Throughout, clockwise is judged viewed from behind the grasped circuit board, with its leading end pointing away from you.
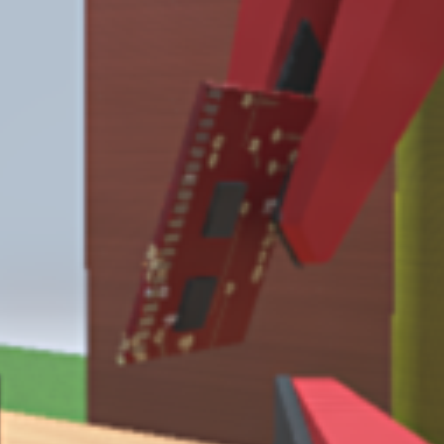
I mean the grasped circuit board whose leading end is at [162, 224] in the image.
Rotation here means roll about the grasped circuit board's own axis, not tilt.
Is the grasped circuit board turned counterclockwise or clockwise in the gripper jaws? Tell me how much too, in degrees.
Counterclockwise, 18°
